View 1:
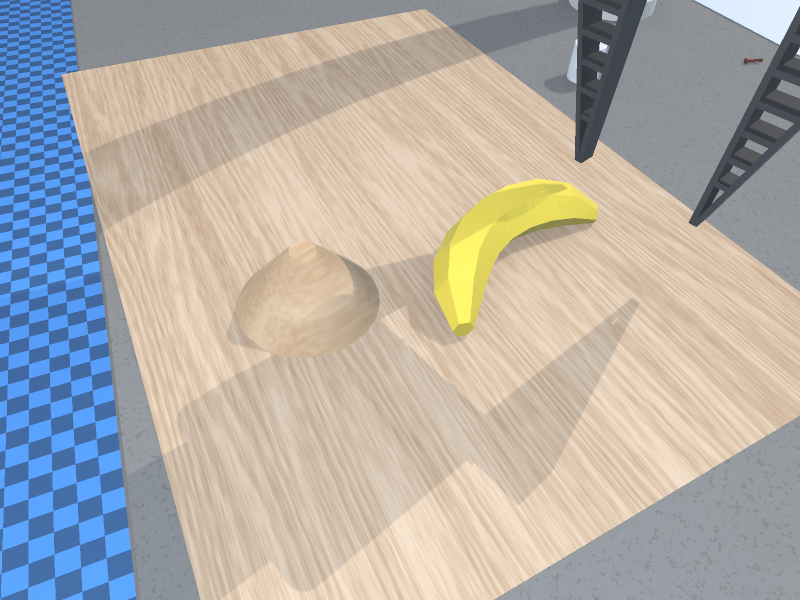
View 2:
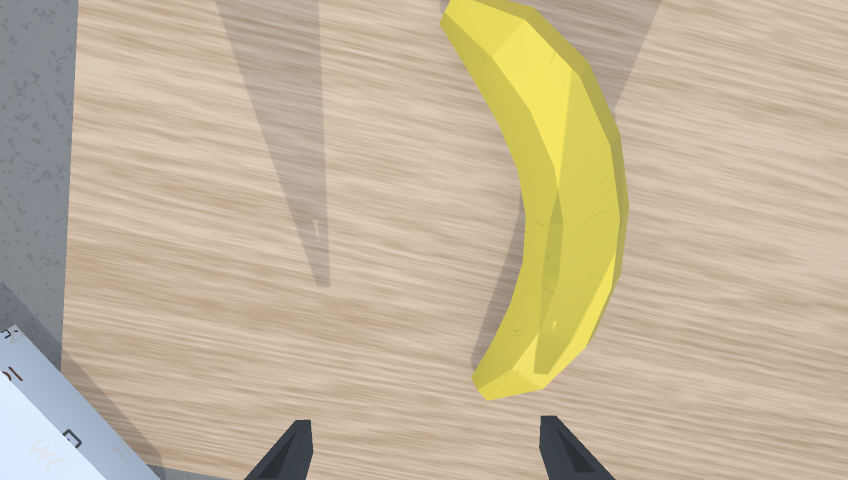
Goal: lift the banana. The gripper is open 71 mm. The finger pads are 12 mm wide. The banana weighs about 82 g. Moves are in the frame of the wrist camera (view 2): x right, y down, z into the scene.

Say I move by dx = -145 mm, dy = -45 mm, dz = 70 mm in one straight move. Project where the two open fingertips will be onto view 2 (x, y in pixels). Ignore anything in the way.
(22, 276) and (181, 273)

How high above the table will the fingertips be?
-39 mm

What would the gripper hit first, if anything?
The table
